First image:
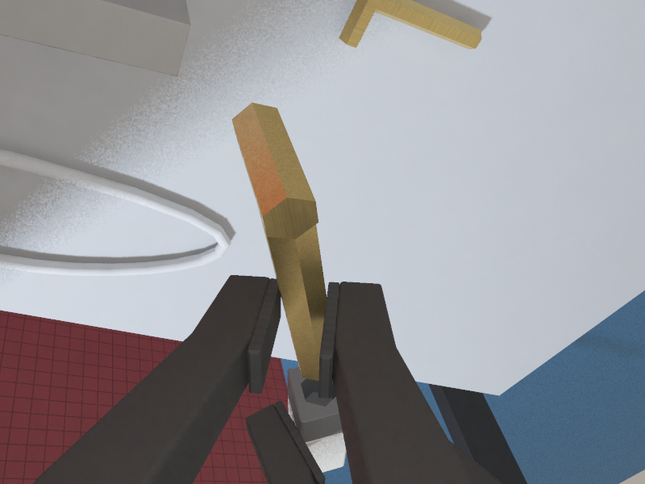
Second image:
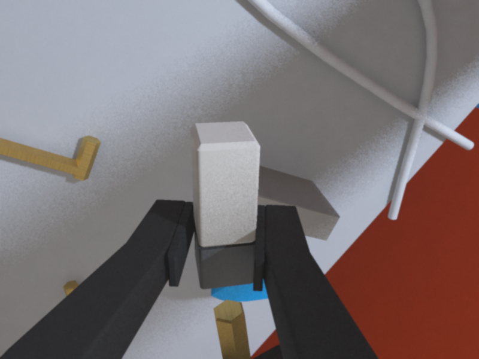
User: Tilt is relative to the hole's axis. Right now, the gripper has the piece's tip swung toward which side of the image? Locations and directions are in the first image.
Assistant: Right
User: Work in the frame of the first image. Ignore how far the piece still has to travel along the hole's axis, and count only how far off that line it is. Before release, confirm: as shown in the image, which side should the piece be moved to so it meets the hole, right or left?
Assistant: Right
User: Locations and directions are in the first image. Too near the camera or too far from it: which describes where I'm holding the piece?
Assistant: Too near the camera.
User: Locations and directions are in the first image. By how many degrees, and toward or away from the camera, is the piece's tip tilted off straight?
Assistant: 3 degrees, away from the camera.
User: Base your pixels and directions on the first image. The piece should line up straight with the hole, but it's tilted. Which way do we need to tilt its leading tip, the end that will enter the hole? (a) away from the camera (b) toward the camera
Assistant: b
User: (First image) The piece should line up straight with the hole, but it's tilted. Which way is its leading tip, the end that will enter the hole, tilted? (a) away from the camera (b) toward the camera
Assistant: a
